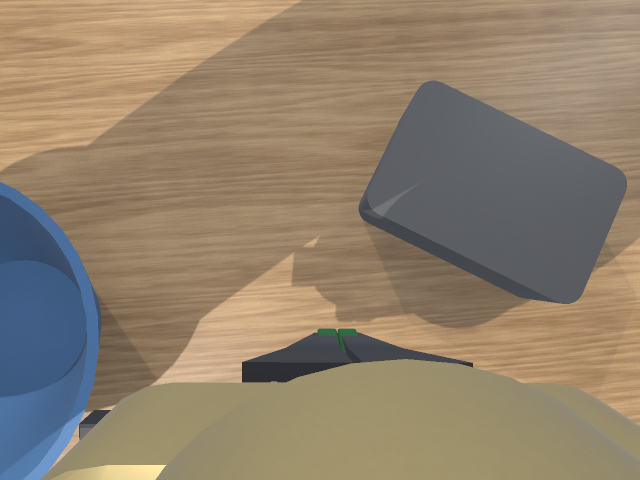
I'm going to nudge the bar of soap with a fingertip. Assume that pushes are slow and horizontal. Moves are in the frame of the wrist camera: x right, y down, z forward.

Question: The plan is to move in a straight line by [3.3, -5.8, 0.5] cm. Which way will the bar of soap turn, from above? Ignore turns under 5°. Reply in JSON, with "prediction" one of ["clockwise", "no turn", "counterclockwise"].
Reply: {"prediction": "clockwise"}

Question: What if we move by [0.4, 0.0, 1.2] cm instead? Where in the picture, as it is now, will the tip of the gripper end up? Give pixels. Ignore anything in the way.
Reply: [344, 331]

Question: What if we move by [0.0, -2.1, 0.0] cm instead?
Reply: [336, 284]
